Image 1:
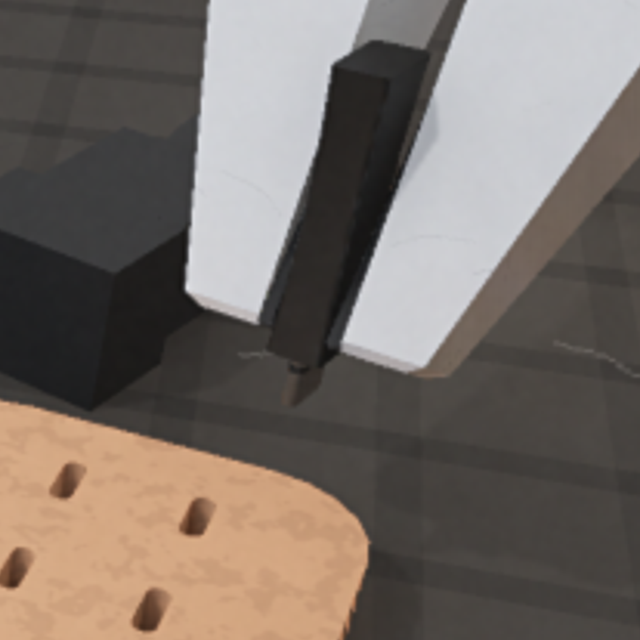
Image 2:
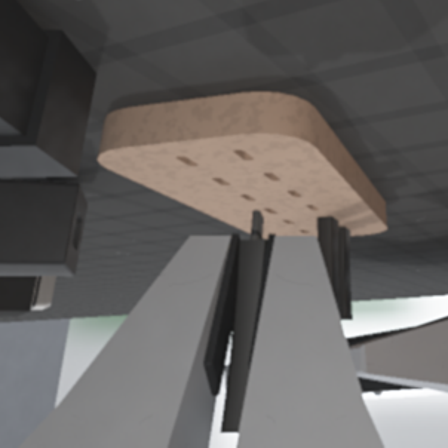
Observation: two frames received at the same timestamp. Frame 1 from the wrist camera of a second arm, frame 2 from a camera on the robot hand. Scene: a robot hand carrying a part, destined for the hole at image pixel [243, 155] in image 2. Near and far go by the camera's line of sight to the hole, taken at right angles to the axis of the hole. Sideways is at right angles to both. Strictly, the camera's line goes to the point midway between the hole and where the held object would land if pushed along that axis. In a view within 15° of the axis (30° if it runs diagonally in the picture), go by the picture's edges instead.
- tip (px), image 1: [300, 394]
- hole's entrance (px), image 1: [197, 517]
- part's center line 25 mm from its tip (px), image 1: [368, 112]
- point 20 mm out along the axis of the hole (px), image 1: [242, 319]
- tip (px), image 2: [258, 214]
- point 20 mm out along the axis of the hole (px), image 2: [237, 273]
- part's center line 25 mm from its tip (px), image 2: [244, 393]
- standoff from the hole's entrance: 11.7 mm
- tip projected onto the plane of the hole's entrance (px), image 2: [261, 144]
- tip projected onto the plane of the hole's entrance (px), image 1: [271, 507]
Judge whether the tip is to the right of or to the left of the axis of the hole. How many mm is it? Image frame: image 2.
right, 2.9 mm
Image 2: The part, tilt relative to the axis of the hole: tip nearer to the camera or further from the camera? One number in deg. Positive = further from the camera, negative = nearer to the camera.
3
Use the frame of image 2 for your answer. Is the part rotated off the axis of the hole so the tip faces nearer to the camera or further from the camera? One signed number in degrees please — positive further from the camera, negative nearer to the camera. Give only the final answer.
3
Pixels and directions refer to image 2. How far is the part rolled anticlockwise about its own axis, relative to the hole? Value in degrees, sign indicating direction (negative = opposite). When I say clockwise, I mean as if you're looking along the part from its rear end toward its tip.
-13
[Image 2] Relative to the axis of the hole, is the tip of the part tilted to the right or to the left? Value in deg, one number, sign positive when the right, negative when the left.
2
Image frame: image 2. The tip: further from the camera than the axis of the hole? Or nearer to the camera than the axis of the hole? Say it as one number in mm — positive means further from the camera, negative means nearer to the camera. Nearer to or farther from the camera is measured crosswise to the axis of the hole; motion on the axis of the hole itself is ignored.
-5.9
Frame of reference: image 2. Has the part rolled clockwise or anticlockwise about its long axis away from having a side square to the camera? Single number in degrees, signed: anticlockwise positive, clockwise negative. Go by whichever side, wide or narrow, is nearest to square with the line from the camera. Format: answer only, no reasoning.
9
